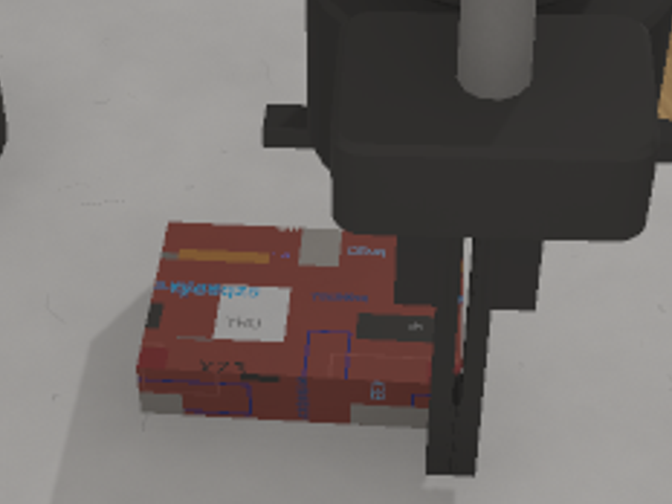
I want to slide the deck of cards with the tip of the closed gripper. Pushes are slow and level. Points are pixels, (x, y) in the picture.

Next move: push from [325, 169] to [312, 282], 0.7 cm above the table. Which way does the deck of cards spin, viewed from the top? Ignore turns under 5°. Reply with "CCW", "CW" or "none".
none
